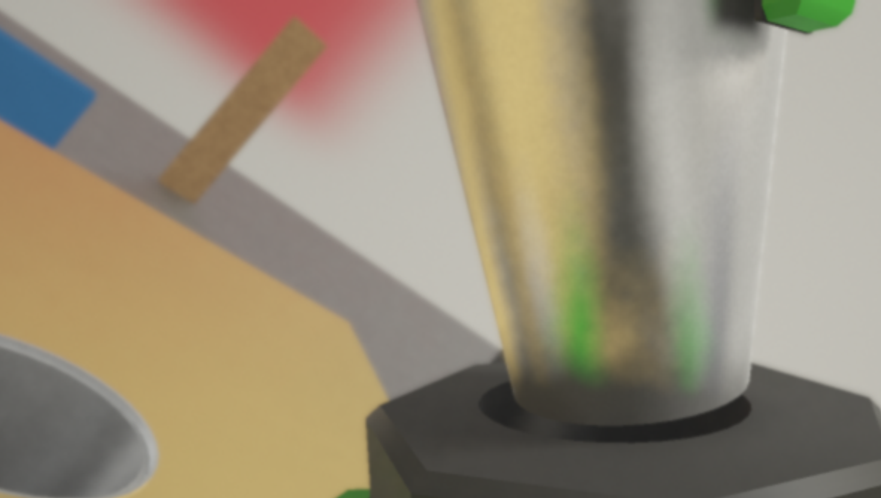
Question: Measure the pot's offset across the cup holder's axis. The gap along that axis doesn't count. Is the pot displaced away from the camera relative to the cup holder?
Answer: No
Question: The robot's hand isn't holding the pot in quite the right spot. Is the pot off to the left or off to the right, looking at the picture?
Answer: It's off to the right.
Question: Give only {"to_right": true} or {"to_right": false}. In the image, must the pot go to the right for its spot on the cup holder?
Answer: {"to_right": false}
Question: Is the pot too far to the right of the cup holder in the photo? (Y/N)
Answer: Y
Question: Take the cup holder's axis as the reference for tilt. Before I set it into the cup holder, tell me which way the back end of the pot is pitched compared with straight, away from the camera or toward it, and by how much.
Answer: Toward the camera by 5°
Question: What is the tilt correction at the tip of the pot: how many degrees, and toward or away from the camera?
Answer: 5° toward the camera
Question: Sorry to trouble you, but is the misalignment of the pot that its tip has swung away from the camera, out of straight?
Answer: Yes
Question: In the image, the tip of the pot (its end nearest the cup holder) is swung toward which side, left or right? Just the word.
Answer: right
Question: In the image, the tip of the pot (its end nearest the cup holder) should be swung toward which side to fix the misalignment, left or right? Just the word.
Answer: left
